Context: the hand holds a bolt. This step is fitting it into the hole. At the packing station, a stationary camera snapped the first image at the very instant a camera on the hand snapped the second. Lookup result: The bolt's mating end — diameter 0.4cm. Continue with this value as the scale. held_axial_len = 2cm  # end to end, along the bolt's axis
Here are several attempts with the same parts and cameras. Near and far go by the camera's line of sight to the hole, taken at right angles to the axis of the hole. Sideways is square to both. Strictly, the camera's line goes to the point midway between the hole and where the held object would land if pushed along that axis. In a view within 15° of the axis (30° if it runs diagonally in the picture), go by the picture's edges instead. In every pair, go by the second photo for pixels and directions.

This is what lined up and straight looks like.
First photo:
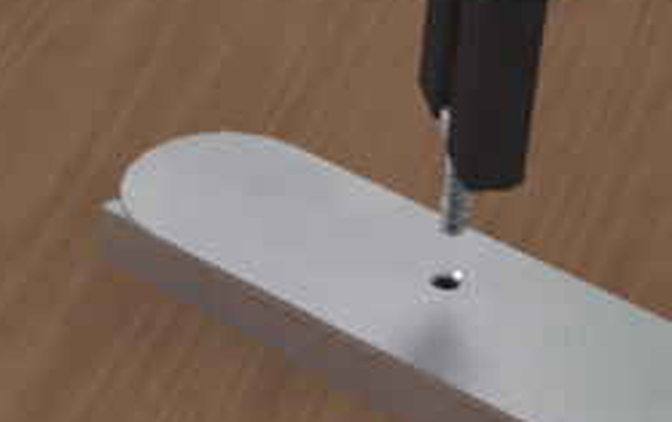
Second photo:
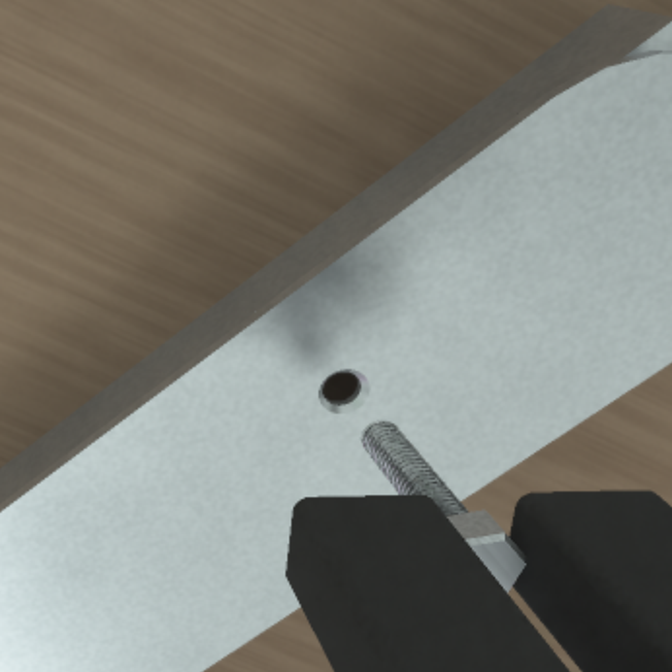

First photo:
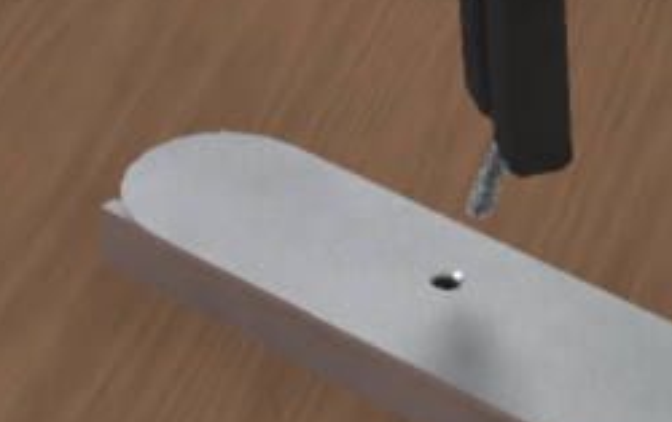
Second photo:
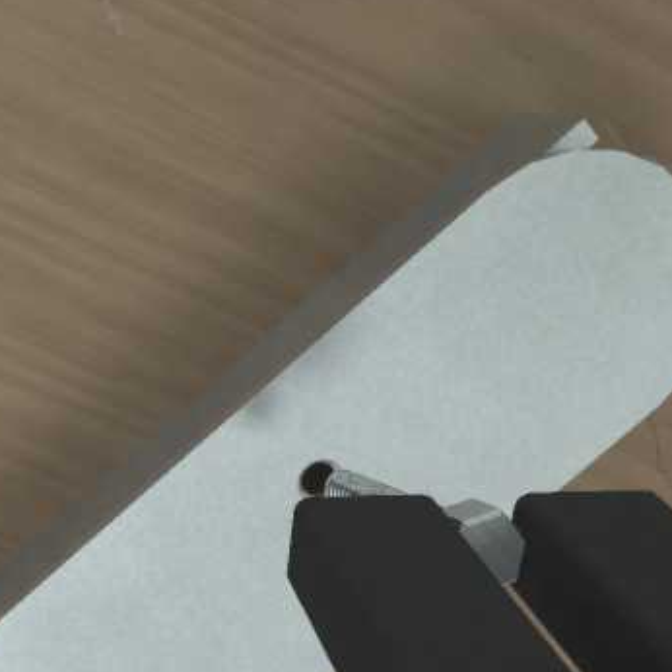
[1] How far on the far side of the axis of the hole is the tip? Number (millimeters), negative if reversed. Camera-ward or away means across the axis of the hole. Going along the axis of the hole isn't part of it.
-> -5.3
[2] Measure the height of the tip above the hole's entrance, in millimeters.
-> 10.1 mm
